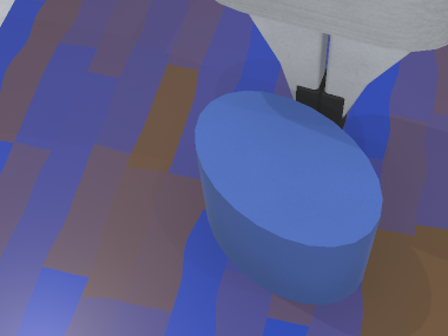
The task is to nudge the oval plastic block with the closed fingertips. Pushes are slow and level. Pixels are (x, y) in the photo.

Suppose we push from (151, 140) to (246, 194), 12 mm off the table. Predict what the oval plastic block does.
It slides along with almost no turn.
